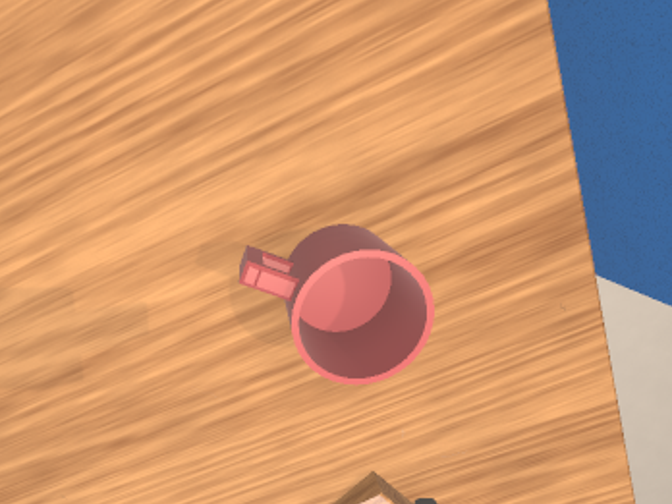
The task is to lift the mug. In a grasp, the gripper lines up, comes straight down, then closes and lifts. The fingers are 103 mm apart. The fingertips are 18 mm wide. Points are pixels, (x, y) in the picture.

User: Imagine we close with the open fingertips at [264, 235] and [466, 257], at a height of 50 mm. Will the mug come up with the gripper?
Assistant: No
